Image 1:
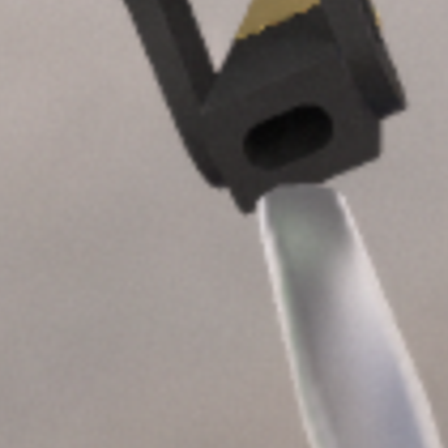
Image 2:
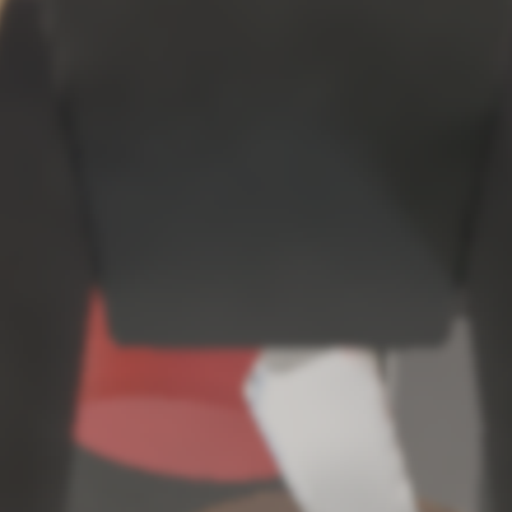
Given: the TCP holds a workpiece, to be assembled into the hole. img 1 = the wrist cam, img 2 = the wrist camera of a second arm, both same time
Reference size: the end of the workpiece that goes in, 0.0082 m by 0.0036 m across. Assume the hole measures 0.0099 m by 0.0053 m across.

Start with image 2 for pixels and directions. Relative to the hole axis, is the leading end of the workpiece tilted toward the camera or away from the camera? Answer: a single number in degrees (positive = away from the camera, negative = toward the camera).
-3

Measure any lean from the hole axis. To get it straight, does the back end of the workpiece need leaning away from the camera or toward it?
Toward the camera

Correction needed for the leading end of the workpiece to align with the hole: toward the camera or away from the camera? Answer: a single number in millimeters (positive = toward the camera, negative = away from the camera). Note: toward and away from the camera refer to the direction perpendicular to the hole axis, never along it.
2

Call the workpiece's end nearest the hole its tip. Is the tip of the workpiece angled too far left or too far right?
Too far left

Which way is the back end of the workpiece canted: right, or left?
It's canted right.

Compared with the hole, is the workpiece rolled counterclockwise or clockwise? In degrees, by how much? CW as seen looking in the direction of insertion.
clockwise, 23°

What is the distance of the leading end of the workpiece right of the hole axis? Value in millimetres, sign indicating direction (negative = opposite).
1

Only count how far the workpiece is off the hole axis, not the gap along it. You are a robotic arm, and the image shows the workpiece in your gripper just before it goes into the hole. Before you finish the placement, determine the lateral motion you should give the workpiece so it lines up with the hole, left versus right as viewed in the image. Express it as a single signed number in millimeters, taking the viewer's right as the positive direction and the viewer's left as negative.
-1 mm
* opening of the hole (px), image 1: x=288, y=137
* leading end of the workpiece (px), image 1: x=297, y=195
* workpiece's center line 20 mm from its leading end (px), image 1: x=320, y=268
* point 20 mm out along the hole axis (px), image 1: x=275, y=196
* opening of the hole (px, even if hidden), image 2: x=279, y=245
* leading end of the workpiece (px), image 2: x=301, y=349
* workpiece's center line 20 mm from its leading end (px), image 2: x=338, y=447
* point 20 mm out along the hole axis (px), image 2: x=279, y=394
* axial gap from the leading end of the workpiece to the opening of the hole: 17 mm
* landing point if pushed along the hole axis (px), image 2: x=305, y=216
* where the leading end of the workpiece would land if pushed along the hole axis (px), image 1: x=306, y=146
